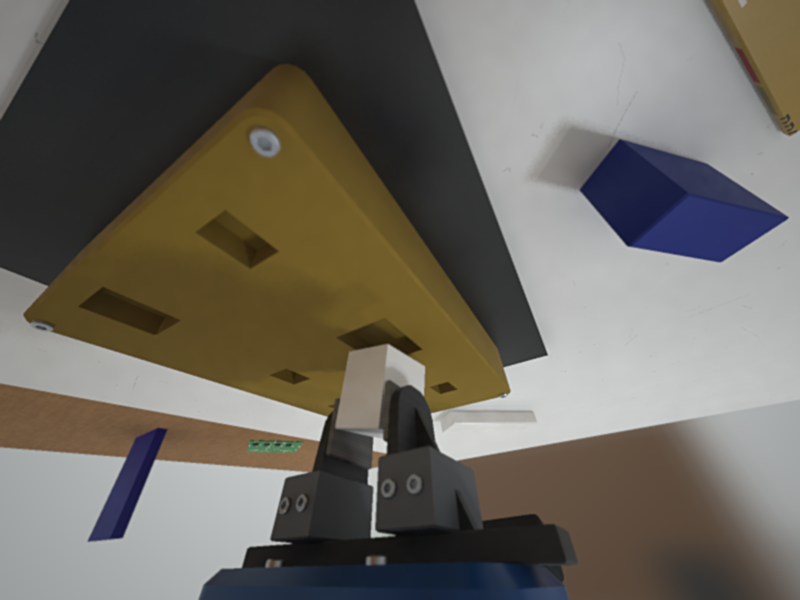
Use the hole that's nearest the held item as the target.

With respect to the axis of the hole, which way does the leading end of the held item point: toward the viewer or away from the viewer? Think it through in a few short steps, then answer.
Leading end at x=388, y=358
20 mm back along its center line: x=383, y=407
If it were straight, that would be at x=390, y=405
The difference has a component of 1.9 px away from the viewer
At about 0.82 px/mm, that's 1.9 / 0.82 = 2.3 mm
Its back end leans asin(2.3 / 20) = 7° that way, so its leading end points toward the viewer
Answer: toward

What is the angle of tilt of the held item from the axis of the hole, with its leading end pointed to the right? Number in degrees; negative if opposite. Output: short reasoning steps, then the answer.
Leading end at x=388, y=358
20 mm back along its center line: x=383, y=407
If it were straight, that would be at x=390, y=405
The difference has a component of 7.6 px to the left
At about 2.56 px/mm, that's 7.6 / 2.56 = 3.0 mm
Its back end leans asin(3.0 / 20) = 9° that way, so its leading end points to the right
Answer: 9

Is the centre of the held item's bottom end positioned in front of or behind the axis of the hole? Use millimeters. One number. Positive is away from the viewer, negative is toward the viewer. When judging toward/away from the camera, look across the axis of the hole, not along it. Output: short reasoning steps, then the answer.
Leading end at x=388, y=358, hole at x=381, y=343
Gap along the axis ≈ 4.3 mm
Pushed straight in, it lands at x=388, y=349
Its miss has a component of 6.4 px away from the viewer
Scale that way ≈ 1.12 px/mm
Offset = 6.4 / 1.12 = 5.7 mm
Answer: 5.7

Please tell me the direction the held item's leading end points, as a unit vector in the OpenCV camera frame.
[0.08, -0.85, 0.52]

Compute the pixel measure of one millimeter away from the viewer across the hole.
1.2

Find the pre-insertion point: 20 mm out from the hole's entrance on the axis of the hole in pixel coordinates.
x=383, y=390

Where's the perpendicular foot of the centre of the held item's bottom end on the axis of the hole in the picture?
x=381, y=352
